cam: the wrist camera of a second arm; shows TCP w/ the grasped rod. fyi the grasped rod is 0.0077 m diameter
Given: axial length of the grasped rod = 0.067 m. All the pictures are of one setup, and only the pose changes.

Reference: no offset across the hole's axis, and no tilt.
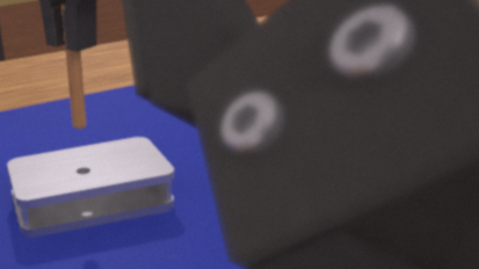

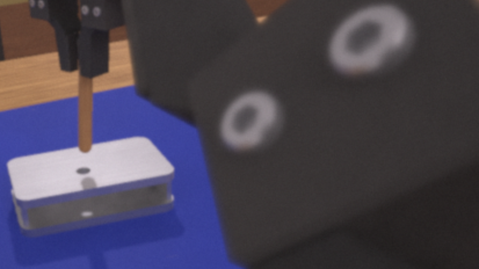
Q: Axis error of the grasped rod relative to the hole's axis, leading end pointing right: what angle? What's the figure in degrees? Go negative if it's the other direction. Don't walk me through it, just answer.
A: -5

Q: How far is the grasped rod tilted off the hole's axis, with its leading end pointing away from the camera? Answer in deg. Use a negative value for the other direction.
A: -4

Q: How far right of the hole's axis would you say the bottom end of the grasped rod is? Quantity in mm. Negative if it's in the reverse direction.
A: 2

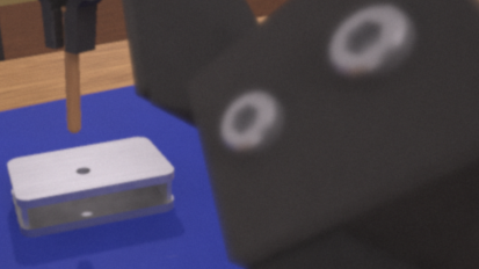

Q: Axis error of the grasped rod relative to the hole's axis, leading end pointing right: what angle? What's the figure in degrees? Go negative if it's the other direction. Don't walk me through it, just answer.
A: -3

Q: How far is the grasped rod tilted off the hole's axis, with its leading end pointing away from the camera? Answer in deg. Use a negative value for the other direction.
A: -2

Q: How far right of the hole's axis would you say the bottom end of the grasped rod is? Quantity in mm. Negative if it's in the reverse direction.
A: -3
